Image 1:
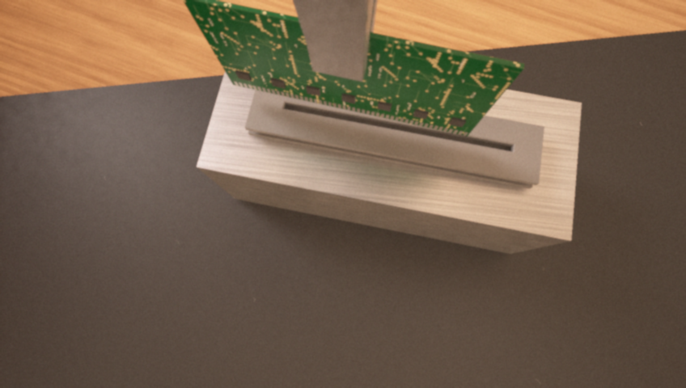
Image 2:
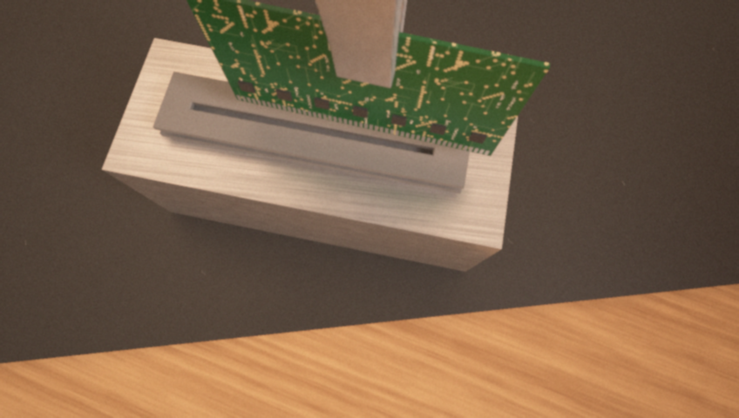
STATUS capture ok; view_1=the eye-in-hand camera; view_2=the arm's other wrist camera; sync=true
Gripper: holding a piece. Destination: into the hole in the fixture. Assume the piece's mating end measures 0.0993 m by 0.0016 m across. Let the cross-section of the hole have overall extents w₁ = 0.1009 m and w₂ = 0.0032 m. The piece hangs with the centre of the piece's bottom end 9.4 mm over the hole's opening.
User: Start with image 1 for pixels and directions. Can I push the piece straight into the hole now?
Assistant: No. Roll the piece 2° anticlockwise, as seen from its top. Move the piece 21.4 mm to the right. Then slide it straight in.
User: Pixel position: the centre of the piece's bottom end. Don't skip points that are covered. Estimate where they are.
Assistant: (348, 108)
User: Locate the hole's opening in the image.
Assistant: (397, 126)
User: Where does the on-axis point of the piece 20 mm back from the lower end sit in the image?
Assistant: (348, 86)
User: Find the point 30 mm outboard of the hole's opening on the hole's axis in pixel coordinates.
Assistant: (407, 93)
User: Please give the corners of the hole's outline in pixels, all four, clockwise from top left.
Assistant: (287, 102), (511, 144), (510, 150), (285, 108)
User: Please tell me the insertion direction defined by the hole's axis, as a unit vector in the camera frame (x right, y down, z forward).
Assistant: [0.01, 0.23, 0.97]
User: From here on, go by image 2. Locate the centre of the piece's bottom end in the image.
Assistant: (362, 126)
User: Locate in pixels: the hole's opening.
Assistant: (310, 127)
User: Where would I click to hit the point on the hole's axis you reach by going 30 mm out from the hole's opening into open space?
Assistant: (299, 87)
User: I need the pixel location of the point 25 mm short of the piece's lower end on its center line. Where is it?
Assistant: (362, 89)
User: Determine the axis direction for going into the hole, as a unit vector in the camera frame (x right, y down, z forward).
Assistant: [-0.01, 0.28, 0.96]
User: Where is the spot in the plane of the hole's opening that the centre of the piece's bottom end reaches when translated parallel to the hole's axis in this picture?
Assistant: (362, 136)
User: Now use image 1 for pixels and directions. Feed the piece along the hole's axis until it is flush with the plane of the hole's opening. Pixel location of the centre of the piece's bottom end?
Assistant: (348, 118)
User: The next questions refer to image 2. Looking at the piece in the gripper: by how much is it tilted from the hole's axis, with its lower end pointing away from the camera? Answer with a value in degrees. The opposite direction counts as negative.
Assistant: -1
